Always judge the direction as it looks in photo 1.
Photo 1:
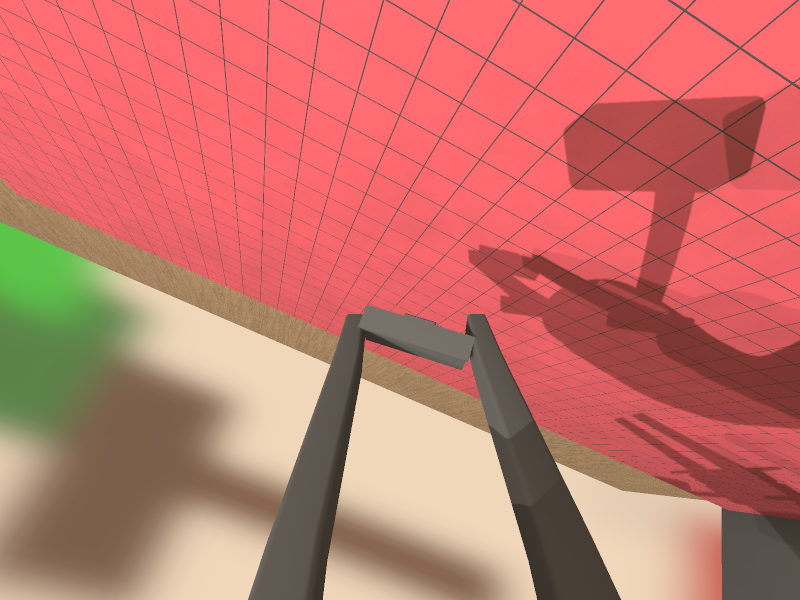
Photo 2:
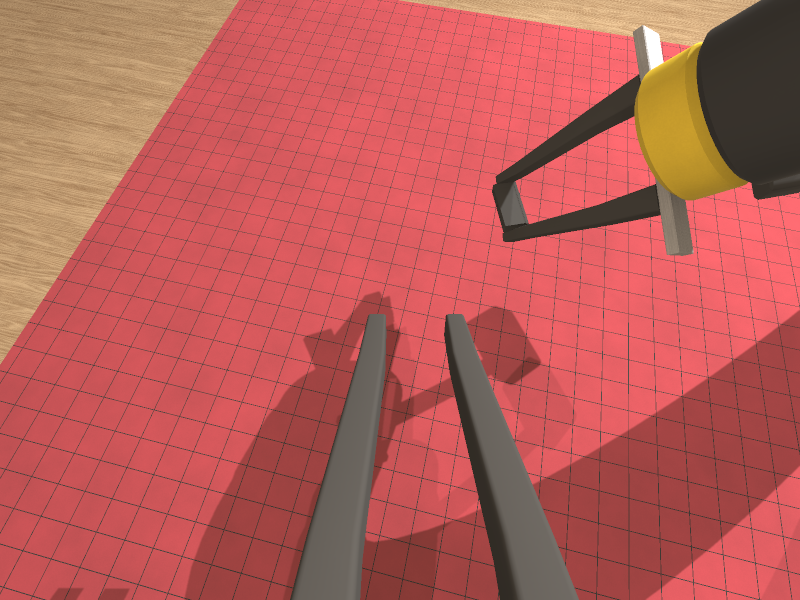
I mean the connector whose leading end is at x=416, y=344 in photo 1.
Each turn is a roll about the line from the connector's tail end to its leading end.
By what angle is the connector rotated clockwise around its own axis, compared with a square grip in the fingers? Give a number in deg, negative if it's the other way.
19
